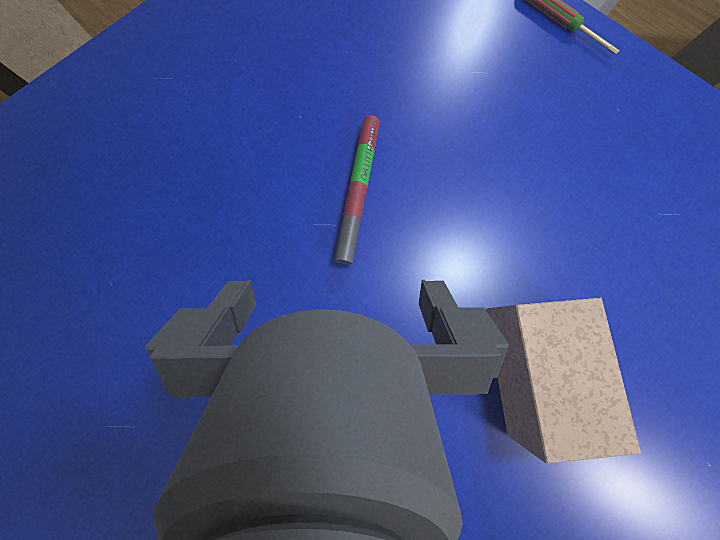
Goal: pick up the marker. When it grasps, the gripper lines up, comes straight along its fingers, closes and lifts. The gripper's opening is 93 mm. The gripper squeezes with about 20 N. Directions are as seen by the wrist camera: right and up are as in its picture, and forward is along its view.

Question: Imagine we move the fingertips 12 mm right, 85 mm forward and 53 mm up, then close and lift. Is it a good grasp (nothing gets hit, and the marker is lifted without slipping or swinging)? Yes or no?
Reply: Yes

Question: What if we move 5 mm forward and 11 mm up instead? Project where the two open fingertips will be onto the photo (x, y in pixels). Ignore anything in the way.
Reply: (257, 273) and (417, 272)

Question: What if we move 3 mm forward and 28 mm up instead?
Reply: (255, 242) and (418, 242)

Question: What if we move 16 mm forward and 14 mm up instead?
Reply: (265, 267) and (414, 267)

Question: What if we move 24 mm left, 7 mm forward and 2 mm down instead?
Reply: (217, 295) and (376, 294)

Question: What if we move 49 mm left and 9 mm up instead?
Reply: (166, 276) and (332, 275)

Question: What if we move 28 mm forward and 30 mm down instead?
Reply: (270, 334) and (410, 333)

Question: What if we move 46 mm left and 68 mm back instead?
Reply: (20, 309) and (320, 308)

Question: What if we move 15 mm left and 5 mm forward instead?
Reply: (231, 291) and (391, 291)
